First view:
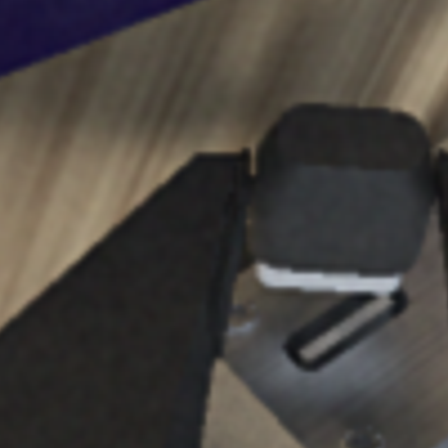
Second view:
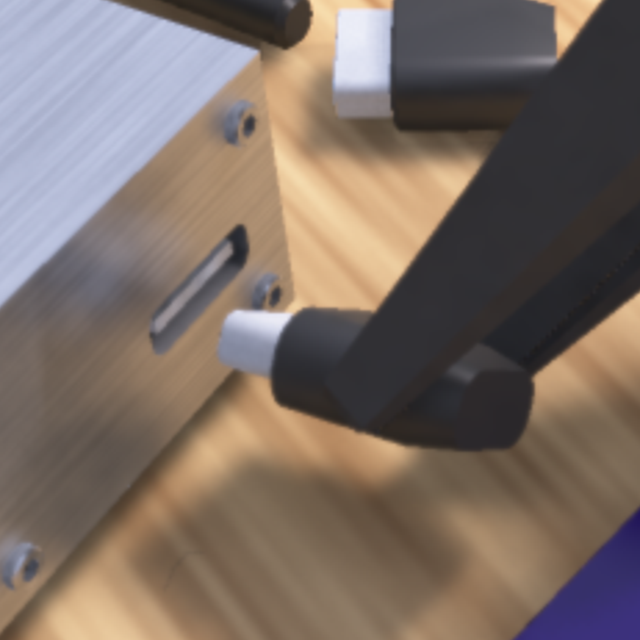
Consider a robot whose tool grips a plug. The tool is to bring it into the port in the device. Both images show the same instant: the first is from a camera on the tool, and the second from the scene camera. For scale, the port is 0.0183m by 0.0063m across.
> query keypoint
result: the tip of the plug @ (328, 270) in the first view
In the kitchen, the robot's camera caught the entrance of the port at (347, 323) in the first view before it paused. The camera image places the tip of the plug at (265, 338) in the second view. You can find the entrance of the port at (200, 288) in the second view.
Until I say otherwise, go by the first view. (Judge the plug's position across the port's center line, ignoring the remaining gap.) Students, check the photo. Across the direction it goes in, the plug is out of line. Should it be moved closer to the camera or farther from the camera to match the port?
Closer

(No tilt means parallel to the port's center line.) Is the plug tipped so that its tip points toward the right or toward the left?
Its tip points toward the left.

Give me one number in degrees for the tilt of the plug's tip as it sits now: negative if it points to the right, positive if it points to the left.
+4°

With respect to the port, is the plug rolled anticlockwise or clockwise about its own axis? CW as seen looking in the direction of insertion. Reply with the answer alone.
Clockwise

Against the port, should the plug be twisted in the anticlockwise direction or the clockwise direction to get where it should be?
anticlockwise

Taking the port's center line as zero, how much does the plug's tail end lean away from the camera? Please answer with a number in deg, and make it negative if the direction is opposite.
-3

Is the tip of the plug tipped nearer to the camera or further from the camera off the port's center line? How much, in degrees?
Further, 3°

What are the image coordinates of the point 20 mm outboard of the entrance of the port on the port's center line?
(352, 233)

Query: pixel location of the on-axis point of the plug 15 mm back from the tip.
(340, 204)

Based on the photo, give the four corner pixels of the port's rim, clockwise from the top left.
(275, 345), (384, 271), (416, 302), (307, 378)

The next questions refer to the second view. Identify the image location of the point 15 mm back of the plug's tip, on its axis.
(384, 375)

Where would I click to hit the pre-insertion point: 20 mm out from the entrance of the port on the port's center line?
(362, 348)

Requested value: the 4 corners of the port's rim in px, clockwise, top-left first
(244, 216), (251, 259), (155, 363), (146, 319)

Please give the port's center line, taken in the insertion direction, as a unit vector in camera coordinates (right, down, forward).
[-0.91, -0.33, 0.25]

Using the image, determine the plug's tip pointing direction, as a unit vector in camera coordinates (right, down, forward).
[-0.90, -0.28, 0.32]

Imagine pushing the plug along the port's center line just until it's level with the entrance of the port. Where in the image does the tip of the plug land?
(205, 316)

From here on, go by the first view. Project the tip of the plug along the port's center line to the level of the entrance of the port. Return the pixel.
(326, 303)
